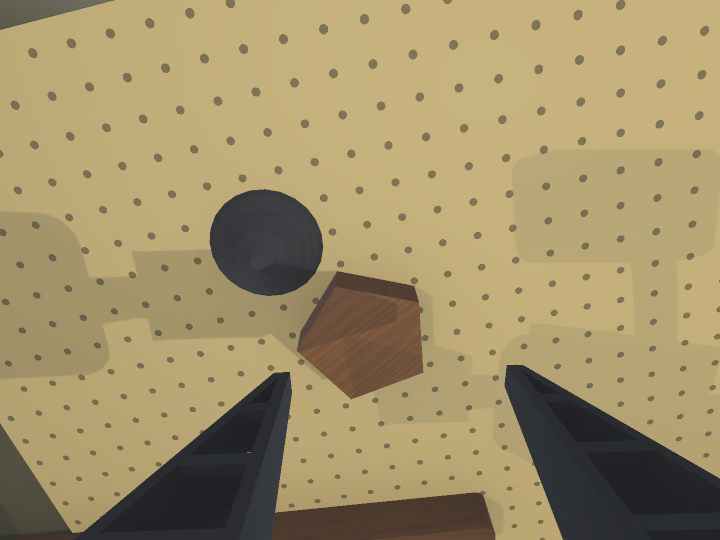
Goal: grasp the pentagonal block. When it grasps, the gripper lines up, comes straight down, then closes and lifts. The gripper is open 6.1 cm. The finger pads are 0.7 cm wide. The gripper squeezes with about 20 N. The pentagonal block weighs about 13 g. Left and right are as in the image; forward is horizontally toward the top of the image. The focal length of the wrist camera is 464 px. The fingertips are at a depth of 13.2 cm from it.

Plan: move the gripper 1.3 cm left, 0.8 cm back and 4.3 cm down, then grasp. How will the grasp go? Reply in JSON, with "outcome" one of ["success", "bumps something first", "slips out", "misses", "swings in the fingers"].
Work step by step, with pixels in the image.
Open fingertips: (273, 330) and (435, 325)
Their height above the table: 0.9 cm
Way in: clear.
The fingers overlap it by 0.5 cm from their tips.
Width at the pads: 4.4 cm
Once gripped, the pads press on it about 20° from head-on.
Weight: about 13 g
Center of mass: (364, 334), 0.4 cm horizontally from the middle of where it's gripped
The pads can hold that.
Answer: {"outcome": "success"}
